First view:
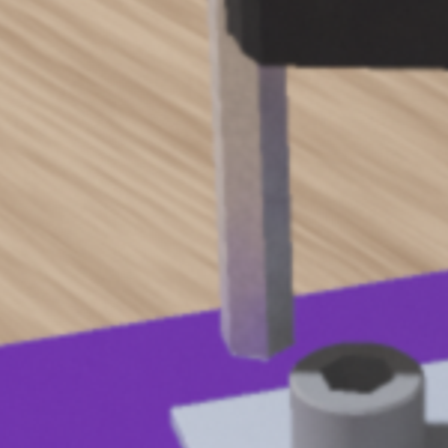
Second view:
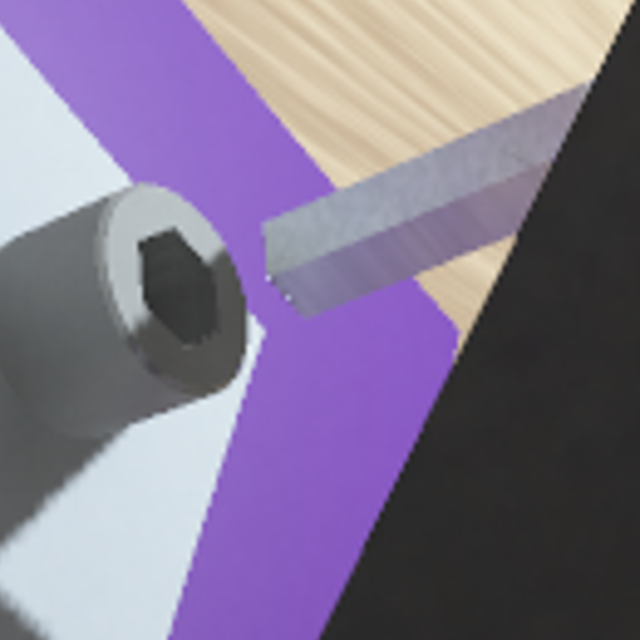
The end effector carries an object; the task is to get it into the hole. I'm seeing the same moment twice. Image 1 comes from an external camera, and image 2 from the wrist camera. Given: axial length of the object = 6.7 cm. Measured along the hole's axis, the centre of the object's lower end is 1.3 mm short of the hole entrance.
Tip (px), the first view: (258, 343)
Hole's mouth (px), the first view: (357, 374)
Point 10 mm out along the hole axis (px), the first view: (355, 286)
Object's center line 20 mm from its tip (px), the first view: (251, 164)
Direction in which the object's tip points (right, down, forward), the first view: [0.06, 0.87, 0.48]
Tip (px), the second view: (293, 267)
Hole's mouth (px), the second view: (179, 286)
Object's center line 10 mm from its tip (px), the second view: (419, 214)
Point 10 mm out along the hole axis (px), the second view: (309, 232)
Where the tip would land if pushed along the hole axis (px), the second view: (278, 273)
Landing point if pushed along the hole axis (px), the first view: (258, 354)

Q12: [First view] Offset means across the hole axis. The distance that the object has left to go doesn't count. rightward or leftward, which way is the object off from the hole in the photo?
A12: leftward

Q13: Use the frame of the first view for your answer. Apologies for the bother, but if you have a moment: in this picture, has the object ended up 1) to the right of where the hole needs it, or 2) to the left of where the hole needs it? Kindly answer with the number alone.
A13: 2

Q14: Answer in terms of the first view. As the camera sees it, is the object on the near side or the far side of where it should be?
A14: the far side

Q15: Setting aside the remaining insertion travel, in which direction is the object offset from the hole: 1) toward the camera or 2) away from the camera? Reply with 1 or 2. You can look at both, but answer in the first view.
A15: 2

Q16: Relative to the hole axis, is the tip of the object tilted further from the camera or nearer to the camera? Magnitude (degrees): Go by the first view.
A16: 0°

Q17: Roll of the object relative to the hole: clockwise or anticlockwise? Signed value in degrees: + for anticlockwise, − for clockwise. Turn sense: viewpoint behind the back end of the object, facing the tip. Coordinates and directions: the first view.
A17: -1
